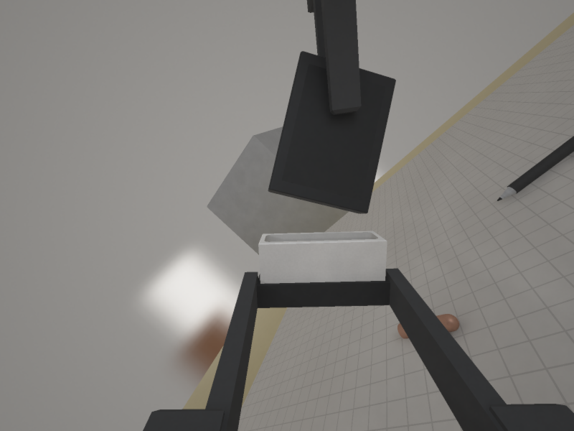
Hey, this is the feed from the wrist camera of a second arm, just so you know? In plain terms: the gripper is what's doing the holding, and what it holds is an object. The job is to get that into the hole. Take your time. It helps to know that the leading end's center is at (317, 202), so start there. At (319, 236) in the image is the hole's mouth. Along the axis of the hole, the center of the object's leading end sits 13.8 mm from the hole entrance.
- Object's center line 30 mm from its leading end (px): (331, 138)
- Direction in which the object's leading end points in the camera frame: [-0.22, 0.97, -0.05]
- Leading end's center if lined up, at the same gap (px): (319, 204)
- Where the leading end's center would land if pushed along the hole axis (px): (317, 232)
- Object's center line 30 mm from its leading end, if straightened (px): (316, 132)
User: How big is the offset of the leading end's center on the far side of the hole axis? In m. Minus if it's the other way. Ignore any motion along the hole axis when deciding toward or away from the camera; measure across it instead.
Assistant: +0.0076
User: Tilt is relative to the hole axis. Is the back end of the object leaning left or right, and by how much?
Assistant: Right, 13°
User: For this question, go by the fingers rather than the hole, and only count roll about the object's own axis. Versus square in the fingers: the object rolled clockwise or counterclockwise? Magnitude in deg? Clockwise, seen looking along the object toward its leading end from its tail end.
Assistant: Counterclockwise, 2°
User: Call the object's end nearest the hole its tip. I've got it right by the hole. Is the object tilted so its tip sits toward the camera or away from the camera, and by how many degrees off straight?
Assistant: Tip toward the camera, 15°
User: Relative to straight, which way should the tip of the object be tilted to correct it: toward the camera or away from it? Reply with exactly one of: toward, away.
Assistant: away
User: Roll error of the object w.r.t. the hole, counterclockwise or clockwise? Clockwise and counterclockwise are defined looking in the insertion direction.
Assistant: Counterclockwise
